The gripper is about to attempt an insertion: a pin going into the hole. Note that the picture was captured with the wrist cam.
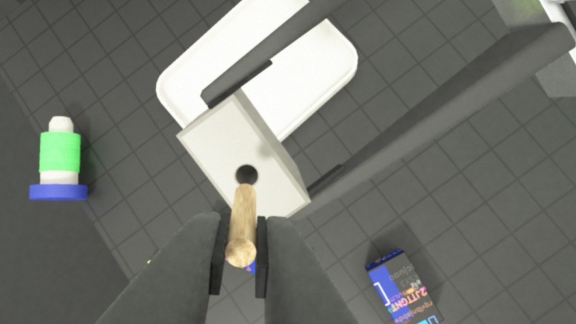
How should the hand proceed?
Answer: It's lined up and straight, so push it straight in.
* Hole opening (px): (246, 175)
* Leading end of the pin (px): (245, 194)
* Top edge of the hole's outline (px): (246, 165)
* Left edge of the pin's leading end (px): (234, 194)
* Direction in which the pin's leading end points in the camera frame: [-0.03, -0.19, 0.98]
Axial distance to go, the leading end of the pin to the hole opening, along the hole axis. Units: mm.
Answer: Can't tell exactly when looking along the axis: probably 12 to 29 mm. A side view would help.
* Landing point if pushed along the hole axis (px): (246, 175)
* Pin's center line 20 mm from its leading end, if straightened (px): (243, 216)
